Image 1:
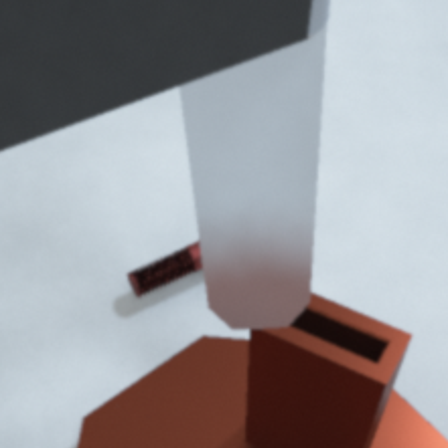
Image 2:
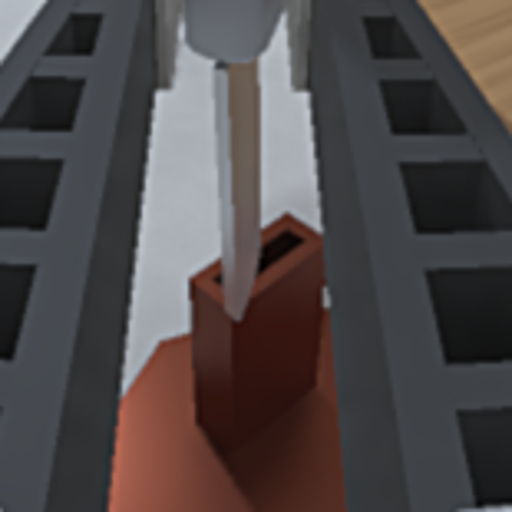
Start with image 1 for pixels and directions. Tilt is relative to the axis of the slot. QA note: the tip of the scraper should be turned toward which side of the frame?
Left

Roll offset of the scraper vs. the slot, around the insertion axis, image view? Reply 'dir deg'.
ccw 30.0

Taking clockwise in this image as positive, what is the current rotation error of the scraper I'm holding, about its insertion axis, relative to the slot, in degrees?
-30.0°

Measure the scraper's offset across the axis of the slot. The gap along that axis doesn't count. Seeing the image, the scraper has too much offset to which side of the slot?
The left

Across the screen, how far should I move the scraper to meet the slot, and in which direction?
13.3 mm to the right

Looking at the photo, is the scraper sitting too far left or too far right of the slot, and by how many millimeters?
Too far left, 13.3 mm

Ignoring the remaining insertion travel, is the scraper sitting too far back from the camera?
No.

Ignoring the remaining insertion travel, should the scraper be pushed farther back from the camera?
Yes.
